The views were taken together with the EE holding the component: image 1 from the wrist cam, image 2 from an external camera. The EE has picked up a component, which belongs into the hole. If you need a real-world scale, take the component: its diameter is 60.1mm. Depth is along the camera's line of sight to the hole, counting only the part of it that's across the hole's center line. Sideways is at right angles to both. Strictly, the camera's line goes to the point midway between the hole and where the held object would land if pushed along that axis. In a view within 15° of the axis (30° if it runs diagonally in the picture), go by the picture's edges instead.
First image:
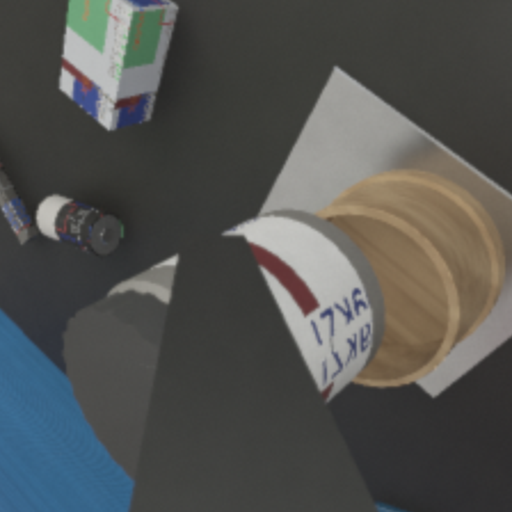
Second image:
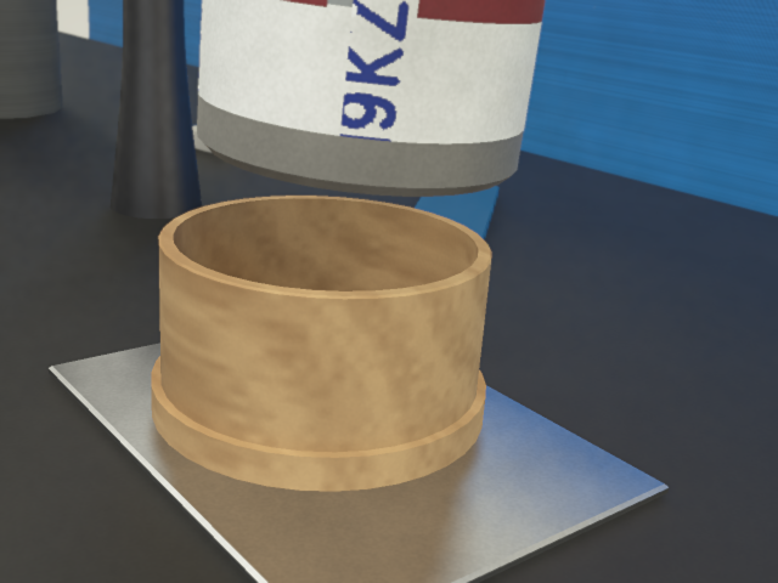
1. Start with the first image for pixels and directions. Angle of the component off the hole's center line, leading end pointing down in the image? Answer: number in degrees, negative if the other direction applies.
1

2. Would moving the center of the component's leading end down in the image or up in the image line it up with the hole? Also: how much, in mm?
down, 12.3 mm

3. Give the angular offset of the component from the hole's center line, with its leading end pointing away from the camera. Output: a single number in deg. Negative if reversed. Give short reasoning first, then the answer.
If it were straight, the component would be seen about 41° from end-on
It's seen about 43° from end-on
Its tail end leans 43 - 41 = 2° away from the camera, so its leading end points towards the camera
Answer: -2

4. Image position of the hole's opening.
[356, 302]

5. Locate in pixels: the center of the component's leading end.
[302, 297]

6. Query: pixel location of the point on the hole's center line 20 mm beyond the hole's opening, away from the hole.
[326, 326]

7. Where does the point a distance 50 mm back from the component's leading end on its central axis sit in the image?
[198, 367]

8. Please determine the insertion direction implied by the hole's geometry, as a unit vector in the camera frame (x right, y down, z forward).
[0.67, -0.44, 0.60]

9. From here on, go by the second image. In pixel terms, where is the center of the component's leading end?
[357, 154]

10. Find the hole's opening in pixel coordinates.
[327, 238]

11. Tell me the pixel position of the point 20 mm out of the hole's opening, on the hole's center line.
[332, 142]

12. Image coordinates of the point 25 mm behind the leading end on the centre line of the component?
[372, 18]

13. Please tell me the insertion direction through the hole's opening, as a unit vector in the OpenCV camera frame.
[-0.07, 0.94, 0.35]

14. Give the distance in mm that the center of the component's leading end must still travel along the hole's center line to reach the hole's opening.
20.3 mm

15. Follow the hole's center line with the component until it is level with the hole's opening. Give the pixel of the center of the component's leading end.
[351, 256]

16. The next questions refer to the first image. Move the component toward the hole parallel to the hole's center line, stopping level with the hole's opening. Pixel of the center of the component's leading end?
[333, 274]
